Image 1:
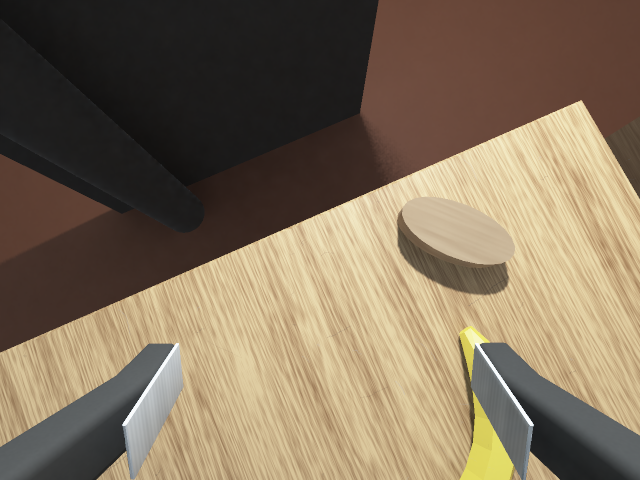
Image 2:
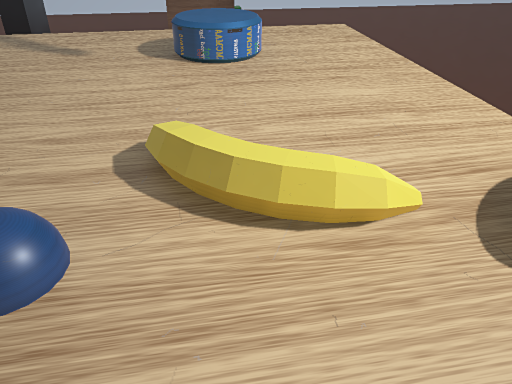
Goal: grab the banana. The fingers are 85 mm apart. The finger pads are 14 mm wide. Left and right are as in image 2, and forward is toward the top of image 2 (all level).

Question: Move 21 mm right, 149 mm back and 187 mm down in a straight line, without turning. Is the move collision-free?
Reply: No.
